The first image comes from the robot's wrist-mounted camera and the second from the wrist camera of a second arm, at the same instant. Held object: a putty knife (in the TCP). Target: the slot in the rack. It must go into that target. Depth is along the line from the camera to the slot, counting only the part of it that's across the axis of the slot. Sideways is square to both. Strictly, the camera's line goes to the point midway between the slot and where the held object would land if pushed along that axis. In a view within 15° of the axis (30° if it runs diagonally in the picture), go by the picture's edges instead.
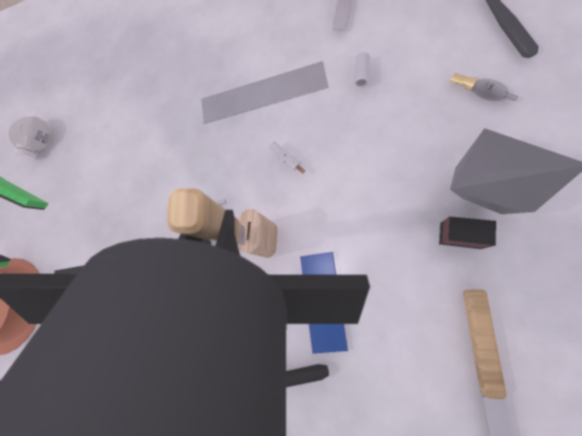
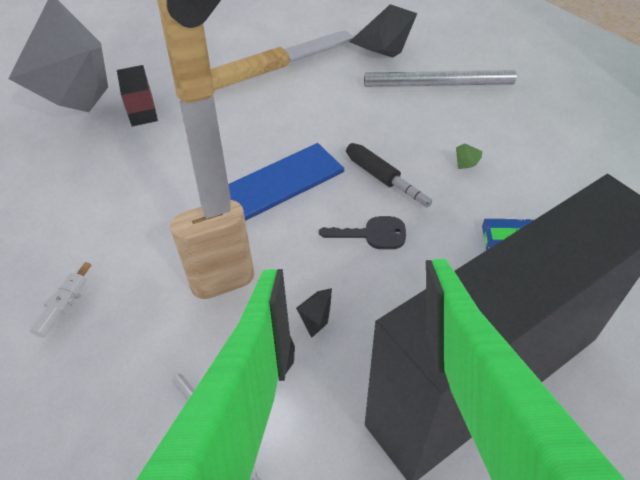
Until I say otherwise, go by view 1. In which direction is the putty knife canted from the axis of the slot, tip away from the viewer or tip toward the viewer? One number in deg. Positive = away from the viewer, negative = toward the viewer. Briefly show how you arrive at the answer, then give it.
Tip at [244, 236]
50 mm back along its center line: [233, 231]
If it were straight, that would be at [214, 225]
The difference has a component of 18.2 px toward the viewer
At about 1.39 px/mm, that's 18.2 / 1.39 = 13.1 mm
Its tail end leans asin(13.1 / 50) = 15° that way, so its tip points away from the viewer
Final answer: 15
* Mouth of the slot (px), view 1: [248, 230]
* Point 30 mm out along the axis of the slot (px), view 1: [233, 223]
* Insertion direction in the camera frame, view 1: [0.23, 0.21, 0.95]
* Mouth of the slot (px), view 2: [207, 217]
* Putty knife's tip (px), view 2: [218, 214]
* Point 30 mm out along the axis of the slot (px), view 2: [196, 173]
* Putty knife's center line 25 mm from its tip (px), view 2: [209, 169]
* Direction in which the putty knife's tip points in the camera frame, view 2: [0.05, 0.82, 0.57]
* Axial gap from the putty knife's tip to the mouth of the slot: 2.0 mm
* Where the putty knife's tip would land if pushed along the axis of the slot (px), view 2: [218, 217]
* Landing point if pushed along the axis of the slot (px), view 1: [245, 237]
